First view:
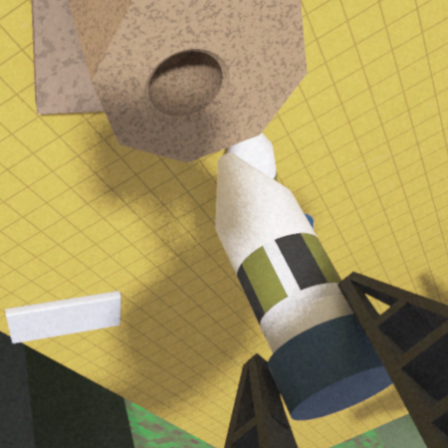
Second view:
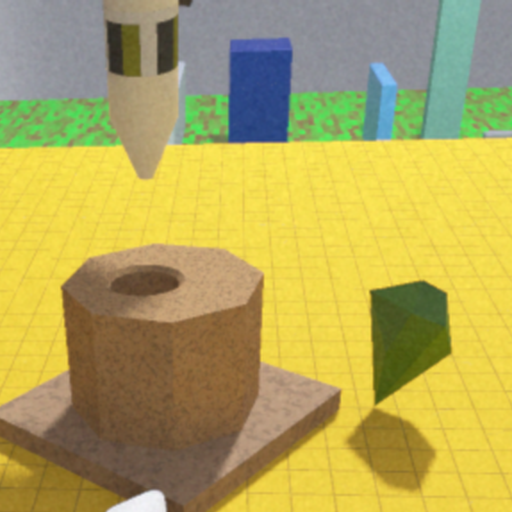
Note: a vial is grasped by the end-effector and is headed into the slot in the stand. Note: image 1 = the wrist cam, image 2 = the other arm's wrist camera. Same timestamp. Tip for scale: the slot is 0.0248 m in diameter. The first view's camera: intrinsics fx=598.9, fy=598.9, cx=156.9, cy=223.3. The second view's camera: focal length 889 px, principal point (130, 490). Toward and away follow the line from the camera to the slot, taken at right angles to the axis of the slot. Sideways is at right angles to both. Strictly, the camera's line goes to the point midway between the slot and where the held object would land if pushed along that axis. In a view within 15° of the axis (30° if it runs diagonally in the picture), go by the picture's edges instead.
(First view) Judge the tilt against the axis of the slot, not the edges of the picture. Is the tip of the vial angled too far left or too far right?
Too far left
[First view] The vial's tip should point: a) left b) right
b
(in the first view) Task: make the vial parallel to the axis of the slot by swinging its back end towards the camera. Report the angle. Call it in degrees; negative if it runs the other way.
7.0
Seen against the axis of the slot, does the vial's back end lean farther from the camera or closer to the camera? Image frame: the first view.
Farther
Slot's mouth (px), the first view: (187, 88)
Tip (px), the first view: (226, 160)
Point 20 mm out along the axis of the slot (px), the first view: (205, 127)
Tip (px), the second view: (145, 176)
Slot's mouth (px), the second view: (144, 279)
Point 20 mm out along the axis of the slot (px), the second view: (142, 223)
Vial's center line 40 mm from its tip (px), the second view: (141, 45)
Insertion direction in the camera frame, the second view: [0.05, 0.81, 0.58]
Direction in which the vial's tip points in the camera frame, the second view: [0.04, 0.74, 0.68]
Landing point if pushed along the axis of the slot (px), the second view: (149, 279)
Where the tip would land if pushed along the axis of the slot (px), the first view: (192, 85)
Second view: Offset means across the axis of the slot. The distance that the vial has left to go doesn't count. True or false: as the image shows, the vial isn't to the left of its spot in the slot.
True
